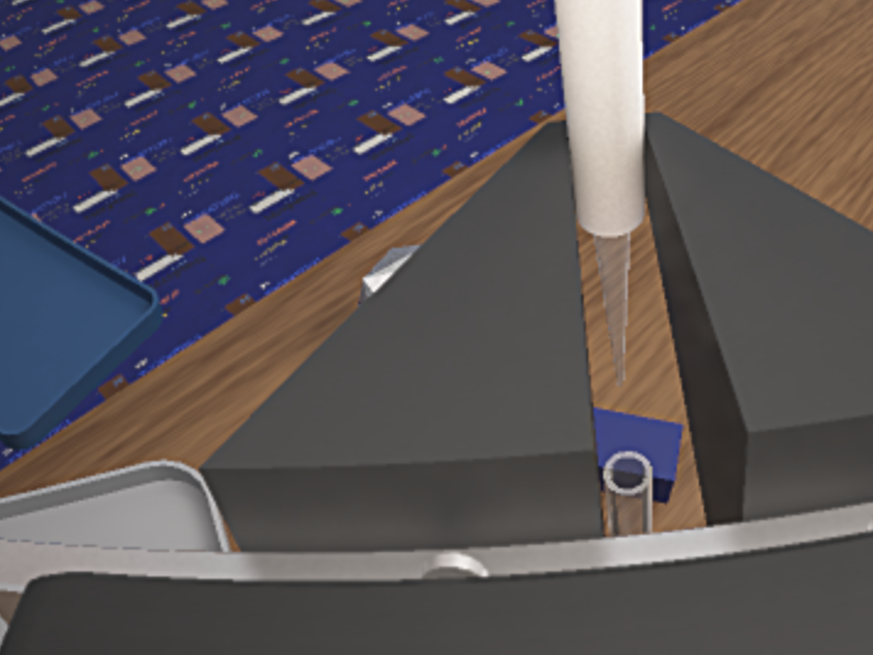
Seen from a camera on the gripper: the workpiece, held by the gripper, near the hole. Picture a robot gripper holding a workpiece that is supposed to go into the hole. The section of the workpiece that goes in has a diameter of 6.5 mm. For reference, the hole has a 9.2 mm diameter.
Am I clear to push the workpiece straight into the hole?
Yes. It's lined up and straight, so slide it straight in.
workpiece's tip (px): [620, 383]
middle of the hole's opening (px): [627, 473]
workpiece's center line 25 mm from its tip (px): [616, 313]
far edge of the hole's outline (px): [626, 457]
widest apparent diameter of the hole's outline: 37 px
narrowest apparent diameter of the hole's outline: 32 px
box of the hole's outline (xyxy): [609, 457, 646, 489]
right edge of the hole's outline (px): [646, 471]
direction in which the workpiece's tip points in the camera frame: [0.06, 0.71, 0.70]
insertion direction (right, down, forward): [0.07, 0.71, 0.70]
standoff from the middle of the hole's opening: 44.5 mm
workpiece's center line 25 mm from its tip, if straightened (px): [615, 313]
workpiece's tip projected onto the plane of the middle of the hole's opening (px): [625, 476]
